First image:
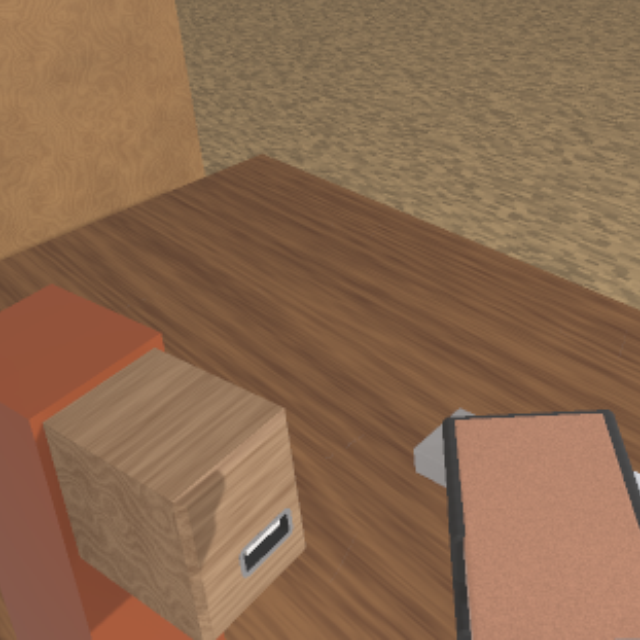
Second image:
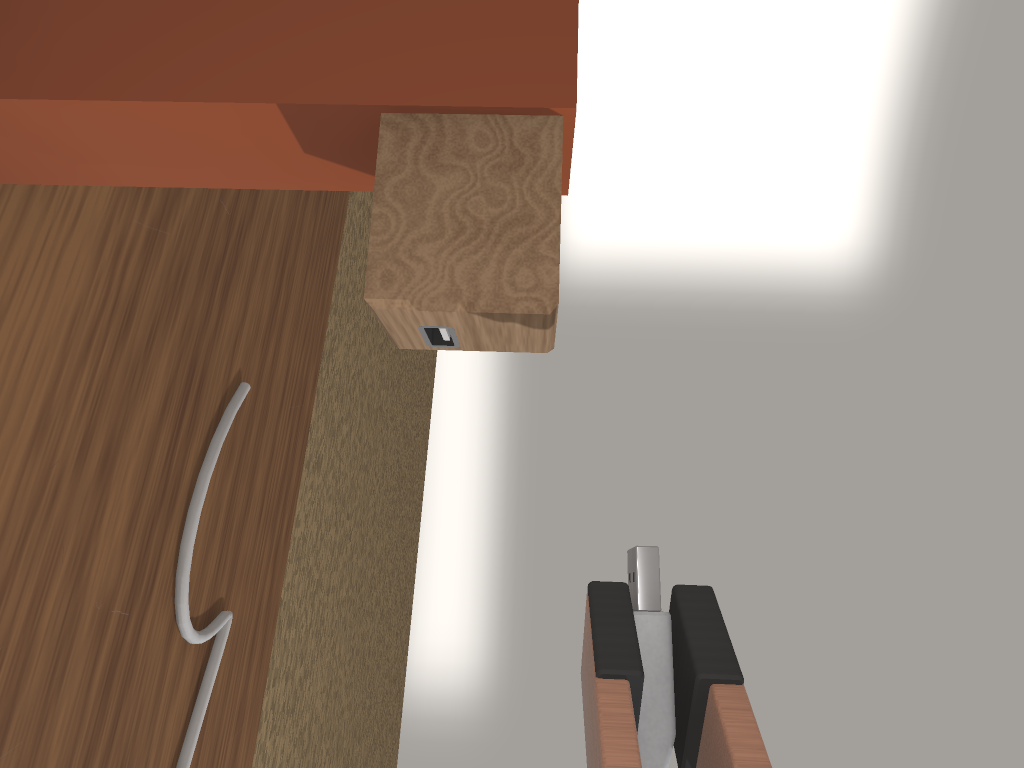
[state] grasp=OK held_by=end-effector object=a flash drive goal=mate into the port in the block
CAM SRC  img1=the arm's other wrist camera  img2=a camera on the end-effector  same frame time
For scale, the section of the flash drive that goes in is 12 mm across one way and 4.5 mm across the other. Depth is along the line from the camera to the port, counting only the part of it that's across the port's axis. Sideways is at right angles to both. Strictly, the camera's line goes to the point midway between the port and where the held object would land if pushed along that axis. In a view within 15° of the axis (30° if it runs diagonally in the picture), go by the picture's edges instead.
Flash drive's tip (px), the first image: (437, 438)
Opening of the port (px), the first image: (266, 542)
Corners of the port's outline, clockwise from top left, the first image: (243, 553), (286, 512), (289, 531), (246, 572)
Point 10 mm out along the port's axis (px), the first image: (304, 564)
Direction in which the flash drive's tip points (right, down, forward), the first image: [-0.74, -0.18, 0.65]
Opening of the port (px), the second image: (439, 337)
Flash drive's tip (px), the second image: (642, 548)
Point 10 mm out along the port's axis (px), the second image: (436, 383)
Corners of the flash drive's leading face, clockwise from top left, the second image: (626, 549), (635, 545), (659, 546), (648, 550)
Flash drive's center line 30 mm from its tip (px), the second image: (647, 712)
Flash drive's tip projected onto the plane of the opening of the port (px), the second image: (641, 346)
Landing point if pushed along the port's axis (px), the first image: (247, 356)
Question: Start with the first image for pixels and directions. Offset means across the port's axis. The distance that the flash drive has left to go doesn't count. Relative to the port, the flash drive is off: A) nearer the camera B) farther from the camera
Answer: A
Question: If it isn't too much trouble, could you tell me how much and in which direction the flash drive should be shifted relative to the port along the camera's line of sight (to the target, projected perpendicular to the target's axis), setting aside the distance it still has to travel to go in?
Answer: 32 mm away from the camera
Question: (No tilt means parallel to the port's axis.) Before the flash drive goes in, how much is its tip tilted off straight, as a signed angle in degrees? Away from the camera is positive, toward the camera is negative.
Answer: +3°
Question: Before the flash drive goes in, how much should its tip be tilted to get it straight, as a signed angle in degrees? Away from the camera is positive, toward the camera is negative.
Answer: -3°
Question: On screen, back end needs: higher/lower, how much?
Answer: Higher, 2°
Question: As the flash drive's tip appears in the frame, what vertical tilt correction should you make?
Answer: Tip tilted down
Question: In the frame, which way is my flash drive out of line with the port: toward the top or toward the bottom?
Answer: top
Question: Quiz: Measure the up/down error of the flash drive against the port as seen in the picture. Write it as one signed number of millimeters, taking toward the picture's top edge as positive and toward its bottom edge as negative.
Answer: +28 mm
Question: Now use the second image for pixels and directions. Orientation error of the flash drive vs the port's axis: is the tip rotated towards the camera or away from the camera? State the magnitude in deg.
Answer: Away, 4°
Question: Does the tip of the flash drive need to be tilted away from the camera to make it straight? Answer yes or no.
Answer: no
